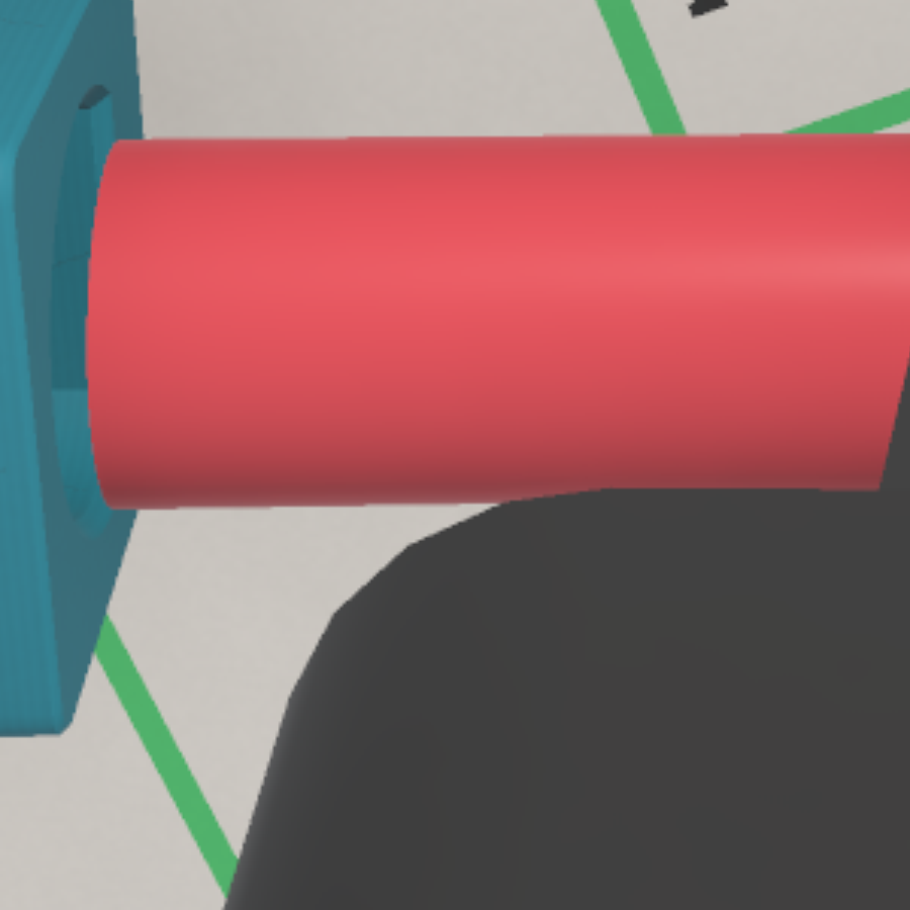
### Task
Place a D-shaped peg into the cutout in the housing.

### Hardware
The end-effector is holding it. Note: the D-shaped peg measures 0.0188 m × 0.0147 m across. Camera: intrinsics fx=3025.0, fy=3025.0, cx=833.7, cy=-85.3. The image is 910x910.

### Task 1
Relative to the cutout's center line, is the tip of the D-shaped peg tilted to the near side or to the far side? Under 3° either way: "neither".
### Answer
neither
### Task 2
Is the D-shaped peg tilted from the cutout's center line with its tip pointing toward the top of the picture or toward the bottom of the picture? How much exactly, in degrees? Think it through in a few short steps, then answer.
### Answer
Tip at (119, 322)
30 mm back along its center line: (706, 315)
If it were straight, that would be at (706, 313)
The difference has a component of 2.3 px toward the bottom of the picture
At about 19.51 px/mm, that's 2.3 / 19.51 = 0.1 mm
Its rear end leans asin(0.1 / 30) = 0° that way
Answer: 0°
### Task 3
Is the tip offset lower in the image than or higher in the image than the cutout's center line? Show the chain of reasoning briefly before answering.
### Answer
Tip at (119, 322), cutout at (97, 309)
Gap along the axis ≈ 1.4 mm
Pushed straight in, it lands at (92, 323)
Its miss has a component of 13.3 px toward the bottom of the picture
Scale that way ≈ 19.65 px/mm
Offset = 13.3 / 19.65 = 0.7 mm
Answer: lower
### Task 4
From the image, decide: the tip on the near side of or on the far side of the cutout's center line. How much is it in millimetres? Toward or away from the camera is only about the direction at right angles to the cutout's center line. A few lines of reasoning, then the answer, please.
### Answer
Tip at (119, 322), cutout at (97, 309)
Gap along the axis ≈ 1.4 mm
Pushed straight in, it lands at (92, 323)
Its miss has a component of 5.5 px to the near side
Scale that way ≈ 3.8 px/mm
Offset = 5.5 / 3.8 = 1.4 mm
Answer: near side, 1.4 mm
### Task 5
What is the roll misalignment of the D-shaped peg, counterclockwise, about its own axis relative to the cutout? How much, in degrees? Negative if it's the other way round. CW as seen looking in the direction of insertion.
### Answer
-3
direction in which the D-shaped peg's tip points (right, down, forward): [-1.00, 0.00, -0.07]
